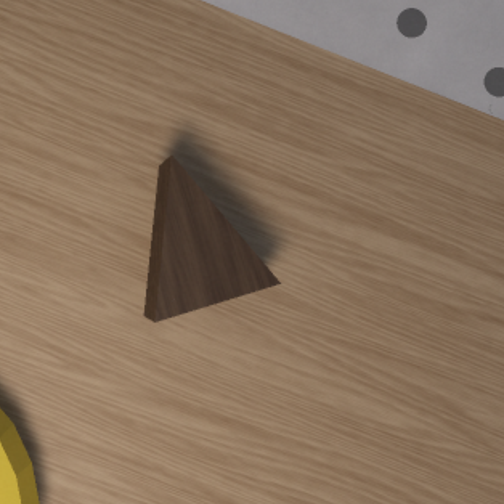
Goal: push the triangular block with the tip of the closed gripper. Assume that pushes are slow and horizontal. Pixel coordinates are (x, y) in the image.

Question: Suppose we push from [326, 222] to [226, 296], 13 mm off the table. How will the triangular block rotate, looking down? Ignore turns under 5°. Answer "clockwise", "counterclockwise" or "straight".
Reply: clockwise
